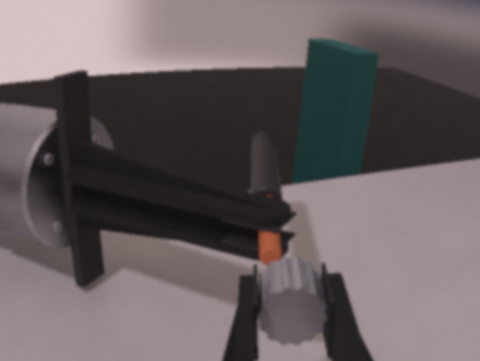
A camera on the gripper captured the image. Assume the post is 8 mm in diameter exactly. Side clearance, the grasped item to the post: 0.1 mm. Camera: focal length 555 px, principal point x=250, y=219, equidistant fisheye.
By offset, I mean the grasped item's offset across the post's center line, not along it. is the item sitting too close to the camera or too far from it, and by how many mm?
too far from the camera, 1.1 mm
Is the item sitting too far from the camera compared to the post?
Yes
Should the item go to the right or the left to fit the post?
It should go to the left.
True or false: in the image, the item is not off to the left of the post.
True
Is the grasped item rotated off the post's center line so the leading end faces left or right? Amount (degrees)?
0.0 degrees
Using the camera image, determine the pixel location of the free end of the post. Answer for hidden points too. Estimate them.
x=270, y=257
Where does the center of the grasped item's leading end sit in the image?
x=289, y=284
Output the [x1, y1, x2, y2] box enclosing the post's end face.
[261, 249, 279, 265]
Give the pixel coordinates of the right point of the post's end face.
x=279, y=256
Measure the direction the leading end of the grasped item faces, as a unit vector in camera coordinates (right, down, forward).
[0.00, -0.40, 0.92]
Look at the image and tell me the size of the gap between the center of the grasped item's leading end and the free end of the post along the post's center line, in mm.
18.1
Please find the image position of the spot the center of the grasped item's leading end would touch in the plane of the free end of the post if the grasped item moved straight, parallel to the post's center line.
x=286, y=259
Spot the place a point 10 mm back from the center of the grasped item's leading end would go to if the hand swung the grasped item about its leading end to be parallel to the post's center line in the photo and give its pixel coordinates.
x=290, y=301
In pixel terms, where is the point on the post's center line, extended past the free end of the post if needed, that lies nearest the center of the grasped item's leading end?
x=272, y=283
